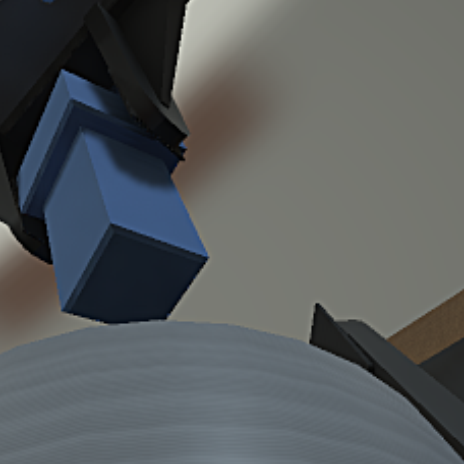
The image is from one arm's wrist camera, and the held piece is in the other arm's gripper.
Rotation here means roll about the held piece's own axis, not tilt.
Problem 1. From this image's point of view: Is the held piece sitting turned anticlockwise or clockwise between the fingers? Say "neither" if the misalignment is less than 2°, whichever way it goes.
Anticlockwise
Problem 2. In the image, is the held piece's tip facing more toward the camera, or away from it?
Toward
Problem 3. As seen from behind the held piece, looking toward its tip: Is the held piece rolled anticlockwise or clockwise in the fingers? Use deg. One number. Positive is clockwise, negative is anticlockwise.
17
